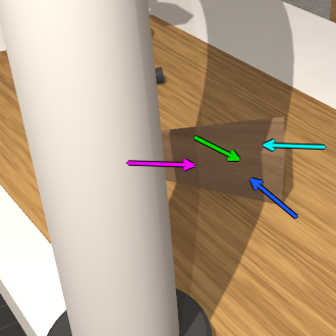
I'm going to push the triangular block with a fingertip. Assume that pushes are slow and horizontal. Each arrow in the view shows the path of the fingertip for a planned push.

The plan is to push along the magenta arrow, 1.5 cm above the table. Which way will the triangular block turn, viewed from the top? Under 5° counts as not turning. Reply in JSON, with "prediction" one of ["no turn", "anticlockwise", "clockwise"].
{"prediction": "no turn"}
